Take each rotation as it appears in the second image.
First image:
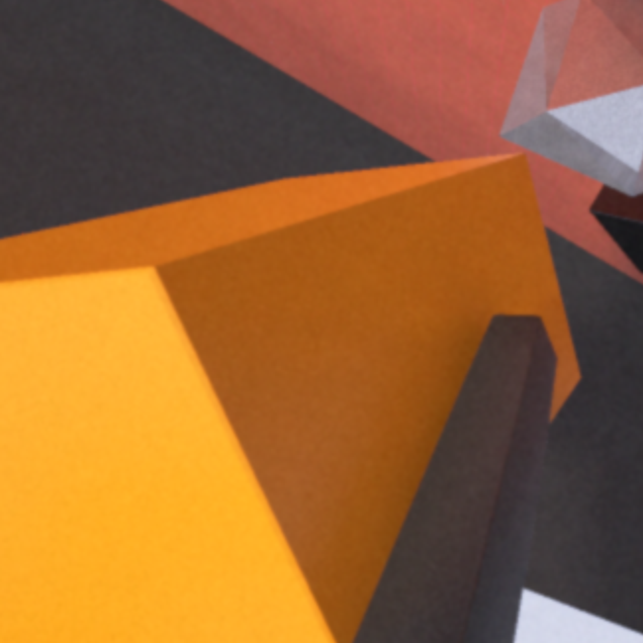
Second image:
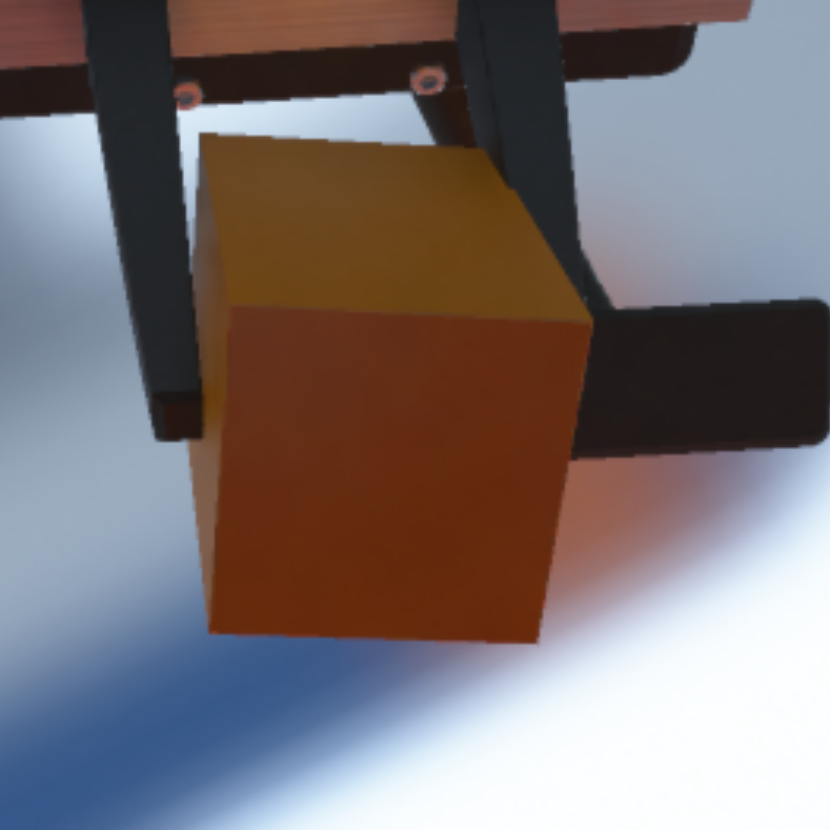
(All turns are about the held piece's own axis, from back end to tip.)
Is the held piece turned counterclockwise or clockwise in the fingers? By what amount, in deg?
7 deg clockwise
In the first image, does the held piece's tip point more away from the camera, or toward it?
away
